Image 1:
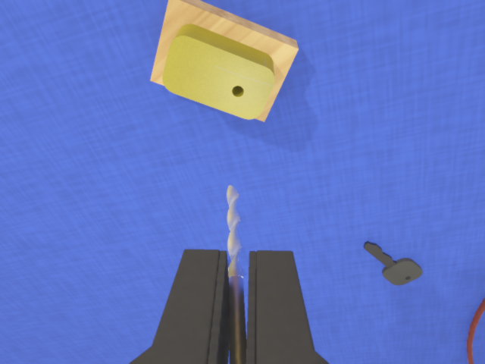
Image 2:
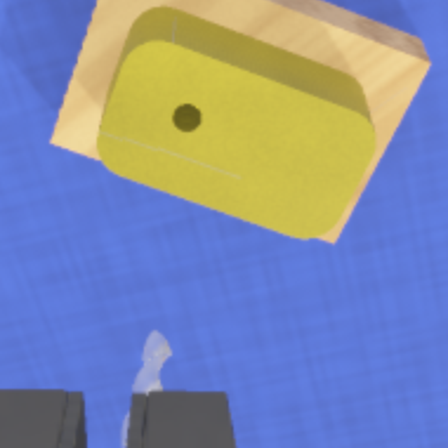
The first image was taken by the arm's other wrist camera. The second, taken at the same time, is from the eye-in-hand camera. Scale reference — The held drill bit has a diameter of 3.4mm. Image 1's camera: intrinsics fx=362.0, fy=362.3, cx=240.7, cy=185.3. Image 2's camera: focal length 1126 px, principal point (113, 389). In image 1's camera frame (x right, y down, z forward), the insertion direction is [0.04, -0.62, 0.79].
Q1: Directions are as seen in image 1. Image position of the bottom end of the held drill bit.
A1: (232, 189)

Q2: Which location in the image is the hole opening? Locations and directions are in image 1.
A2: (237, 91)

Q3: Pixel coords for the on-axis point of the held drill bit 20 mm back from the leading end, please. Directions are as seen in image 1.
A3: (234, 246)

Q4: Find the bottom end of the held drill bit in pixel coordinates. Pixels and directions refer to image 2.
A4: (160, 341)

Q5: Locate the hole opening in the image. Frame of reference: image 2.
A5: (187, 118)

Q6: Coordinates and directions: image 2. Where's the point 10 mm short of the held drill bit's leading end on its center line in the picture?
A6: (149, 384)

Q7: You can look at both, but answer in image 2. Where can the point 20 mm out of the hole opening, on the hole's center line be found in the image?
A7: (183, 169)

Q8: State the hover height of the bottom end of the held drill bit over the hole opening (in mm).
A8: 67.0

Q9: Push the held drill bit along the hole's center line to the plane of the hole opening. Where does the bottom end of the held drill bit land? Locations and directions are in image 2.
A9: (177, 120)

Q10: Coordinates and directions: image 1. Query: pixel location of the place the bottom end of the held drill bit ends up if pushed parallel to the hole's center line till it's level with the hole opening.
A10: (241, 90)

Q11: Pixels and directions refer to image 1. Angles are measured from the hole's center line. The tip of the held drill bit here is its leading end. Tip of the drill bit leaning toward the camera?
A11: Yes
